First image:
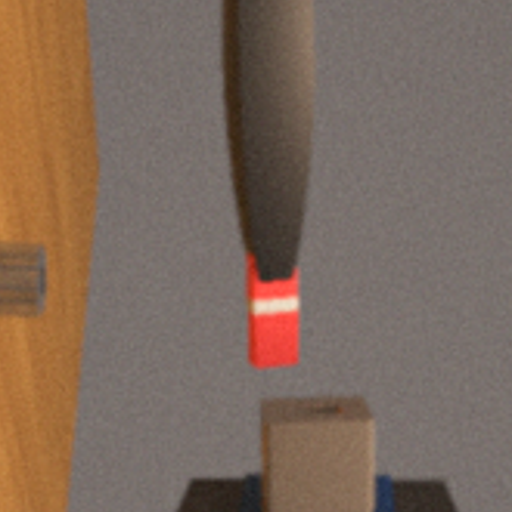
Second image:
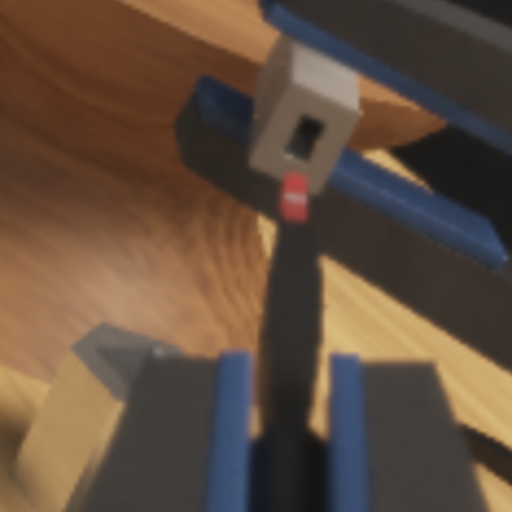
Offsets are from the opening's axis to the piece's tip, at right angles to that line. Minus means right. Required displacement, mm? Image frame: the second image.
-1.1 mm
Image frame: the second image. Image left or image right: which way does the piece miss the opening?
Image left
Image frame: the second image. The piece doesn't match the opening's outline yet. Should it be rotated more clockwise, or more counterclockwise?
It should be rotated more clockwise.
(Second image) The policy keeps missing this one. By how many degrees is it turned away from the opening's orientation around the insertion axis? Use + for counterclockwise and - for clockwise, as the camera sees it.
17°
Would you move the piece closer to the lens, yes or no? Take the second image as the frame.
Yes
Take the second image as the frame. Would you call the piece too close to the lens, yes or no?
No
